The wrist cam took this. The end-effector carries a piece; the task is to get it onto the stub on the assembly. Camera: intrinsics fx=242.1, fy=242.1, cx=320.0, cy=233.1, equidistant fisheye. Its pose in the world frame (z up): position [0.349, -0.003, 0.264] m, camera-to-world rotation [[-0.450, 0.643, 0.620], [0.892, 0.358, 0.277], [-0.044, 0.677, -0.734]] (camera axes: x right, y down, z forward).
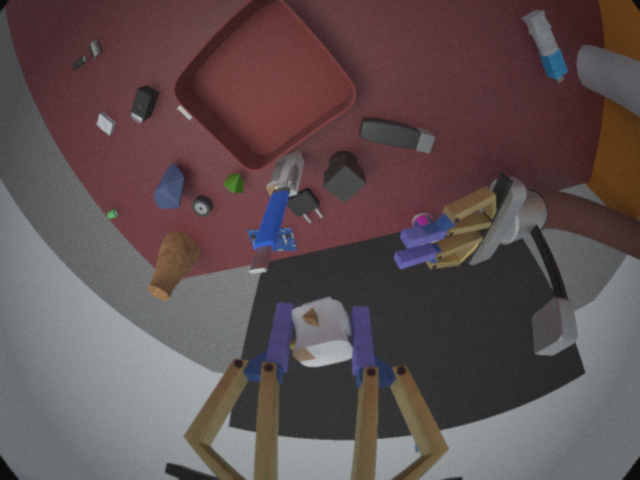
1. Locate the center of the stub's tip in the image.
(257, 272)
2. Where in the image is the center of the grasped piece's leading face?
(318, 303)
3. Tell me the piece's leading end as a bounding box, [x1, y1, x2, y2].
[301, 296, 333, 310]
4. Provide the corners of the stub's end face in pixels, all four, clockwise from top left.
(249, 272), (264, 270), (266, 271), (250, 273)
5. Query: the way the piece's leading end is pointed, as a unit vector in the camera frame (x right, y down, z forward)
[-0.11, -0.62, 0.78]
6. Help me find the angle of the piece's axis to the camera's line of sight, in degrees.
55
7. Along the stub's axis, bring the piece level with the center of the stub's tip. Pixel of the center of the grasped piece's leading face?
(319, 278)
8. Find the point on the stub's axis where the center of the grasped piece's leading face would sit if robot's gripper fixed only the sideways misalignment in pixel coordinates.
(251, 296)
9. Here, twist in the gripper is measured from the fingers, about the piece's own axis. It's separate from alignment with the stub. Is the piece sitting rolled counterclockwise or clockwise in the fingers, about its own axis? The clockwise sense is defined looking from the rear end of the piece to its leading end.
counterclockwise
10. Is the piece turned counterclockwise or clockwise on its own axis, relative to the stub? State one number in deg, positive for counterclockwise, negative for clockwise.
1
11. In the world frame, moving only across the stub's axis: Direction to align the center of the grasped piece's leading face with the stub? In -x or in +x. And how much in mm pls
15 mm +x
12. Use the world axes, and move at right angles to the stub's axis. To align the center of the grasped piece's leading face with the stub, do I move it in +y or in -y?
-y
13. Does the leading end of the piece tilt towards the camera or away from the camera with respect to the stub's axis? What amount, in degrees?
6 degrees away
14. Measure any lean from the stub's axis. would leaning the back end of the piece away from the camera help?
yes
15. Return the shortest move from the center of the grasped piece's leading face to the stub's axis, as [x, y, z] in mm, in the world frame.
[15.0, -39.0, 0.0]
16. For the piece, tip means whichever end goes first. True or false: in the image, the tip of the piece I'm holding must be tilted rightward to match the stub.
True
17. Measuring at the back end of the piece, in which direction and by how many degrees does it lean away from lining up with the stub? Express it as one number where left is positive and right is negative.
-8°
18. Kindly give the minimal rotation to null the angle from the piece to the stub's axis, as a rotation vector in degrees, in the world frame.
[6, 8, 0]
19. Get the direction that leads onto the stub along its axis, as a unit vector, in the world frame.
[0.00, 0.00, -1.00]
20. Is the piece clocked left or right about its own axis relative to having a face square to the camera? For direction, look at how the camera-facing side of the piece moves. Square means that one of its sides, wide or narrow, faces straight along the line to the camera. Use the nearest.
left
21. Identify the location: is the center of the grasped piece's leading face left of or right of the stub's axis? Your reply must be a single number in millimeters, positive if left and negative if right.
-42
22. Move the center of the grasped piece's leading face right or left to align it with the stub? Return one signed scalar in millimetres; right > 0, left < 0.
-42
